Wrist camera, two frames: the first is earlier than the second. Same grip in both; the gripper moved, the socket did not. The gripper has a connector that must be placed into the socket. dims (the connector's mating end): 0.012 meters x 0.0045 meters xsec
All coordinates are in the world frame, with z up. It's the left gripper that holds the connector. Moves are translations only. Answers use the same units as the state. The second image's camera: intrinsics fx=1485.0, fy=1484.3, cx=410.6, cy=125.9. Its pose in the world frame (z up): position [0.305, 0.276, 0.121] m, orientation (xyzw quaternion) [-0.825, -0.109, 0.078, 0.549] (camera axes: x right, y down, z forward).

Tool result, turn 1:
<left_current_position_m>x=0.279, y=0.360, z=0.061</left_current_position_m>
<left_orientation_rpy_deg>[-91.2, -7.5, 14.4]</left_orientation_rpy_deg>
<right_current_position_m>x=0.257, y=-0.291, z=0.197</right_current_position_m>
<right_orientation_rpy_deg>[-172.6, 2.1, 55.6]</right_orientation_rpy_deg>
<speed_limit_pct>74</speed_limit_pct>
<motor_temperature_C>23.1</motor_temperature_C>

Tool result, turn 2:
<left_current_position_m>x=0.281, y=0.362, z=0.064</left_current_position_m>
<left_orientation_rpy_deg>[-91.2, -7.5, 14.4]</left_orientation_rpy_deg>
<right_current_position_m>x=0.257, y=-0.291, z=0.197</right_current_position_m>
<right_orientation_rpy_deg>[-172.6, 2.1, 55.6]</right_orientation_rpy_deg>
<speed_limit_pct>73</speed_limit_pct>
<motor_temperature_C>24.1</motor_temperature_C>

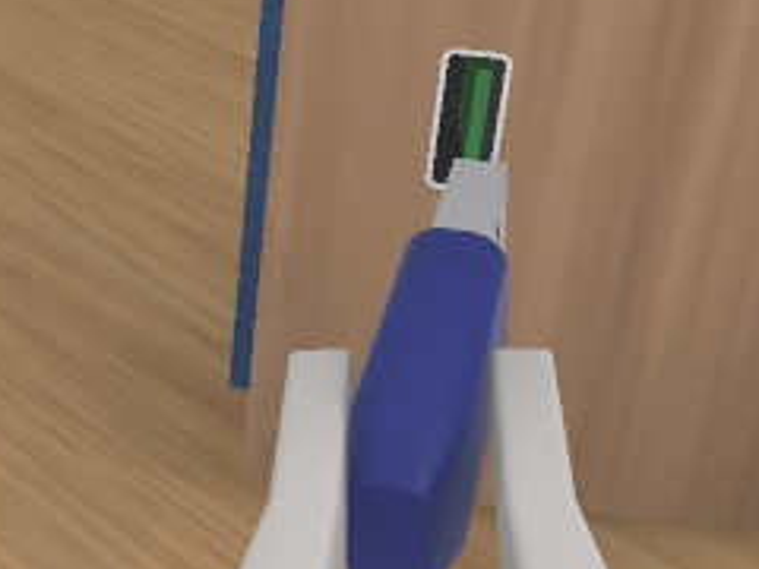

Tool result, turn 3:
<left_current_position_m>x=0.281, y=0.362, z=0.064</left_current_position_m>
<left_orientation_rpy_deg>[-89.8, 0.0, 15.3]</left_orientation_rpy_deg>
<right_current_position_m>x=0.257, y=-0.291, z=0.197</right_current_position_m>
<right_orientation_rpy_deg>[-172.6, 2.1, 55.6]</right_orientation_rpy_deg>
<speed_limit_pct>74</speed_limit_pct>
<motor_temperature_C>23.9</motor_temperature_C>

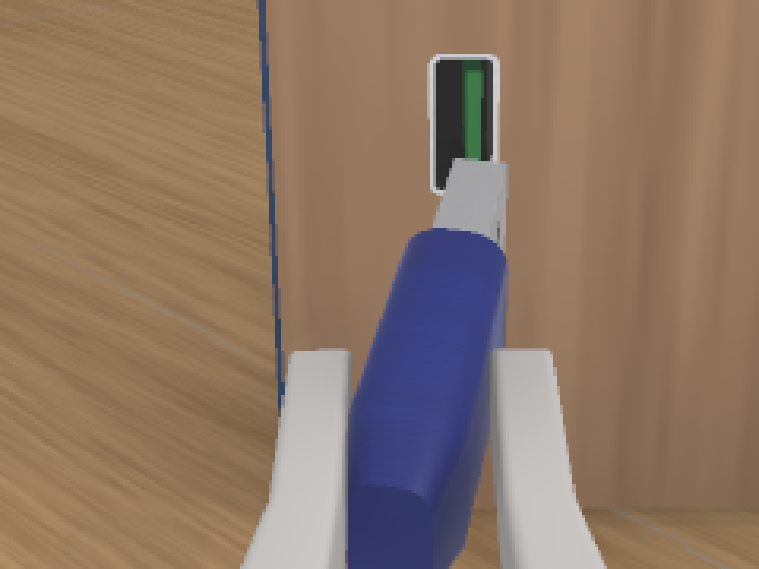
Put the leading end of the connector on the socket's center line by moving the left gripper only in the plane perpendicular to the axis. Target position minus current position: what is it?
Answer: x=-0.001, y=0.000, z=0.004

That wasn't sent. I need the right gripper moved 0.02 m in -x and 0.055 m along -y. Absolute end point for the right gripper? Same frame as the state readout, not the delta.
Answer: x=0.237, y=-0.346, z=0.197
